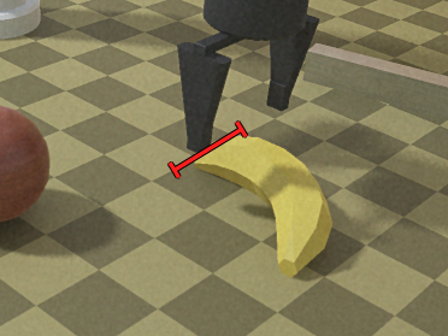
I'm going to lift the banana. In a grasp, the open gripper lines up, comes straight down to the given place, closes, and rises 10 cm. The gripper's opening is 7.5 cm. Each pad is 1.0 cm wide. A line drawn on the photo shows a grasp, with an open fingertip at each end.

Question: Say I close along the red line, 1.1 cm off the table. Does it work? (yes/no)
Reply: no
